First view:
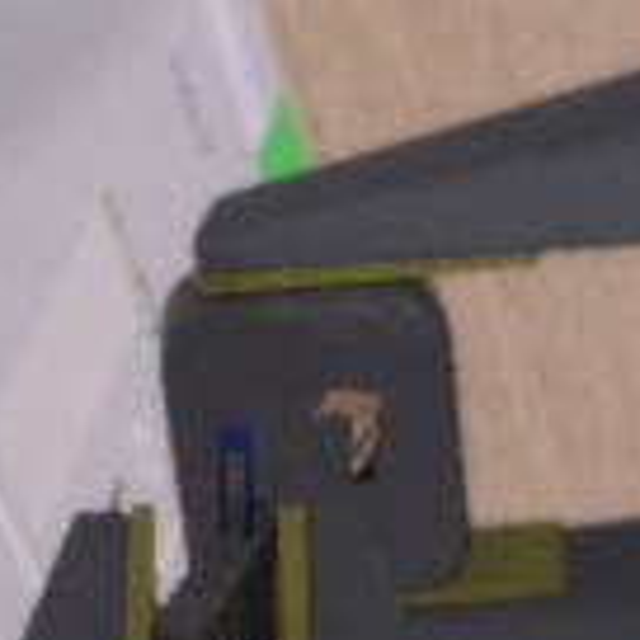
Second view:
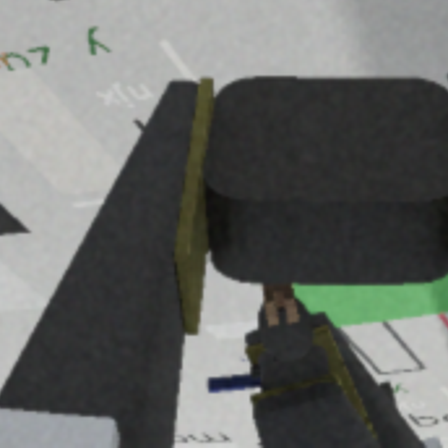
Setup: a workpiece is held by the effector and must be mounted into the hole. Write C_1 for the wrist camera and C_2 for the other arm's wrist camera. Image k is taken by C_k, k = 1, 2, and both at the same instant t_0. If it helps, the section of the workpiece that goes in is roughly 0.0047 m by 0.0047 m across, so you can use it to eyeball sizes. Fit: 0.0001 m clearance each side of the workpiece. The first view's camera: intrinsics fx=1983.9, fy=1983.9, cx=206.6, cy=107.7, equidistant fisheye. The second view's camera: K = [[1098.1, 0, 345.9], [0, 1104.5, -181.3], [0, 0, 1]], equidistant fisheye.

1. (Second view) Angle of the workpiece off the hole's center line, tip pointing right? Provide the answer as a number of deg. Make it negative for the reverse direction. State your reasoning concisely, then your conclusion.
Tip at x=277, y=288
30 mm back along its center line: x=292, y=363
If it were straight, that would be at x=282, y=413
The difference has a component of 10.6 px right
At about 5.85 px/mm, that's 10.6 / 5.85 = 1.8 mm
Its back end leans asin(1.8 / 30) = 3° that way, so its tip points left
Answer: -3
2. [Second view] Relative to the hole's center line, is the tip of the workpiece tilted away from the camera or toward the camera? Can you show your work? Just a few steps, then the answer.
Tip at x=277, y=288
30 mm back along its center line: x=292, y=363
If it were straight, that would be at x=282, y=413
The difference has a component of 43.1 px away from the camera
At about 4.2 px/mm, that's 43.1 / 4.2 = 10.3 mm
Its back end leans asin(10.3 / 30) = 20° that way, so its tip points toward the camera
Answer: toward
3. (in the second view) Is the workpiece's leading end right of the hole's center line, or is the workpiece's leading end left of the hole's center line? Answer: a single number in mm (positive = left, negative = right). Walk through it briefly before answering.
Tip at x=277, y=288, hole at x=340, y=235
Gap along the axis ≈ 10.4 mm
Pushed straight in, it lands at x=275, y=237
Its miss has a component of 64.9 px left
Scale that way ≈ 6.82 px/mm
Offset = 64.9 / 6.82 = 9.5 mm
Answer: +9.5
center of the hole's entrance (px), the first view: x=352, y=461
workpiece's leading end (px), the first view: x=355, y=412
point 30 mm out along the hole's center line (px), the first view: x=374, y=585
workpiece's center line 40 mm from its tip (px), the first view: x=221, y=619
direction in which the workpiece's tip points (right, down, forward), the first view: [0.34, -0.29, 0.90]
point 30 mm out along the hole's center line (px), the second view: x=339, y=371
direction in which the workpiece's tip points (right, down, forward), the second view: [-0.04, -0.78, -0.63]
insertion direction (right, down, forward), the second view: [0.01, -0.95, -0.32]
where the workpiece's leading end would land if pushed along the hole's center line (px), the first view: x=348, y=377
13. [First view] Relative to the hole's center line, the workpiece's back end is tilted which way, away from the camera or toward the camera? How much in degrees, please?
away, 2 degrees
